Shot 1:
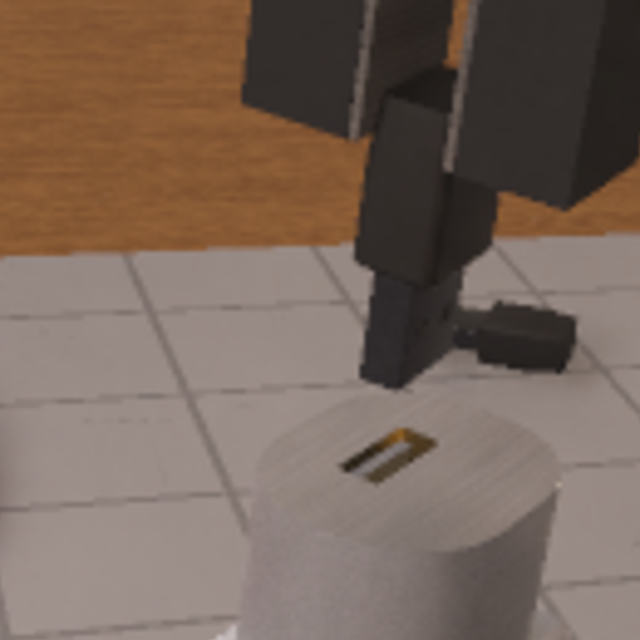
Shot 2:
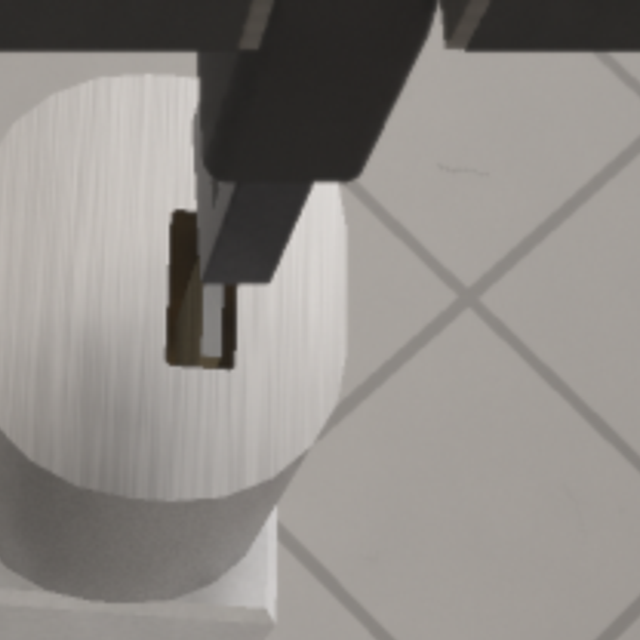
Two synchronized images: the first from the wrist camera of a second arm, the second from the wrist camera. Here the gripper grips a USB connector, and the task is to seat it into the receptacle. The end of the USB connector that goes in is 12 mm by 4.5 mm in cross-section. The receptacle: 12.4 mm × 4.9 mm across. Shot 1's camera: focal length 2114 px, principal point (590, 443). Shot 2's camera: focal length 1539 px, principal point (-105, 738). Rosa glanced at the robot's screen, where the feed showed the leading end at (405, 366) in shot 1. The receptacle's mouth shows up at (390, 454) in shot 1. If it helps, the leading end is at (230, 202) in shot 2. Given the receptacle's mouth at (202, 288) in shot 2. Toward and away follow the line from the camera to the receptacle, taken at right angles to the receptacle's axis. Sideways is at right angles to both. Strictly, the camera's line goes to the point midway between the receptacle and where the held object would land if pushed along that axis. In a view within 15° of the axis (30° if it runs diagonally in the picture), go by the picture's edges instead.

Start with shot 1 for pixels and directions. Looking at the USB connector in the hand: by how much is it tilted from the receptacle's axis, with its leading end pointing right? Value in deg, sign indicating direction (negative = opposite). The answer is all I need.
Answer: 0
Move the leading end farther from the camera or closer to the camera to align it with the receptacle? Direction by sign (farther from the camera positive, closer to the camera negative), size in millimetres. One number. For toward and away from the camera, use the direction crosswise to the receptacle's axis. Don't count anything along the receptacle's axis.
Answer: 0
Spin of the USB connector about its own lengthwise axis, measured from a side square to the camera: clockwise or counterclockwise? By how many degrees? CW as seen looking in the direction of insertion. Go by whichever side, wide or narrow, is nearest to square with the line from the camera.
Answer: 24° clockwise
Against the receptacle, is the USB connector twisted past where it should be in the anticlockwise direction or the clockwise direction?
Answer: anticlockwise
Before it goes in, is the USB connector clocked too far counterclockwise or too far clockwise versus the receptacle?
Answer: counterclockwise
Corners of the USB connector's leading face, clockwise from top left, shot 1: (357, 379), (413, 339), (452, 353), (397, 394)
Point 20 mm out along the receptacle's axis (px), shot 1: (417, 277)
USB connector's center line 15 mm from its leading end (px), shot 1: (427, 228)
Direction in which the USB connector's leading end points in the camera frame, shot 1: [-0.18, 0.87, 0.46]
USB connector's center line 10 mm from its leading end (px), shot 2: (266, 101)
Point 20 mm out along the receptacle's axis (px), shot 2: (269, 104)
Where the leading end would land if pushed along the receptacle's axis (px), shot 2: (199, 288)
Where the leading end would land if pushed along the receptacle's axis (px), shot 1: (391, 455)
